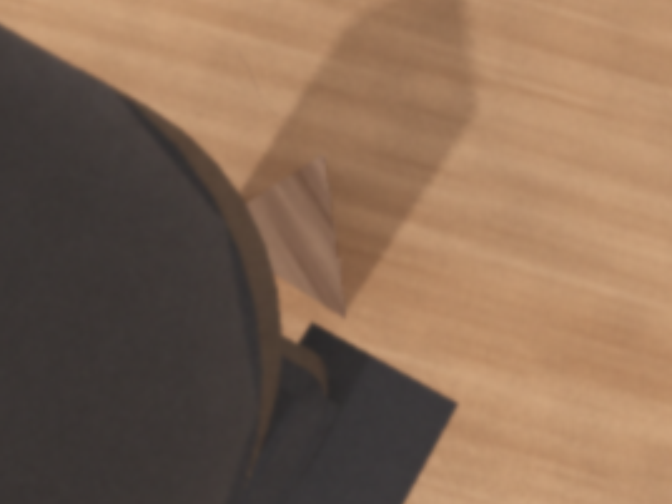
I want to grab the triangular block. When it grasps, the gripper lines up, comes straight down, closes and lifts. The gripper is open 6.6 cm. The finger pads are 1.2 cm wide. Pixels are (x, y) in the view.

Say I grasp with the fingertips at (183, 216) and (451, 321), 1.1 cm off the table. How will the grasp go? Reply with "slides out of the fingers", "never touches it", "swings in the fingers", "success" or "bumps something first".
success
